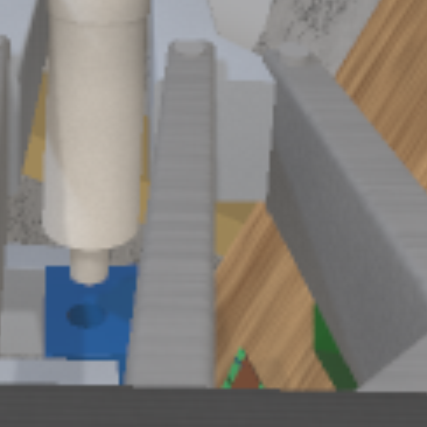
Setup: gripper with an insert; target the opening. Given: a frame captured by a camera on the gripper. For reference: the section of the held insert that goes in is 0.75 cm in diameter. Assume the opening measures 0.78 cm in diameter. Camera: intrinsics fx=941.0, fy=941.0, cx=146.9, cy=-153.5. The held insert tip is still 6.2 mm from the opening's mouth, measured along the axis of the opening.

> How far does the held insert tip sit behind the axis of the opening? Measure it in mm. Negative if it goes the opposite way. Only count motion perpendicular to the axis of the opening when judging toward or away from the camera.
+3.6

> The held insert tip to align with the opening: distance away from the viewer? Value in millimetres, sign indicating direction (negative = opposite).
-3.6

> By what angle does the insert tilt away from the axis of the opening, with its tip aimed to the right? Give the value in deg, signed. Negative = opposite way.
0

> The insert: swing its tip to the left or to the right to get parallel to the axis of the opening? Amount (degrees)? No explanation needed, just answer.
0°

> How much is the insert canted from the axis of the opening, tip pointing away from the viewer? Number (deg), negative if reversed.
0
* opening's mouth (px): [87, 315]
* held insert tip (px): [88, 274]
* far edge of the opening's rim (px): [87, 303]
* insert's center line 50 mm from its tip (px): [98, 21]
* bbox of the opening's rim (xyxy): [66, 303, 107, 328]
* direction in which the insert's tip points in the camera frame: [-0.04, 0.99, 0.11]
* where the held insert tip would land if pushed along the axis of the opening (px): [87, 304]
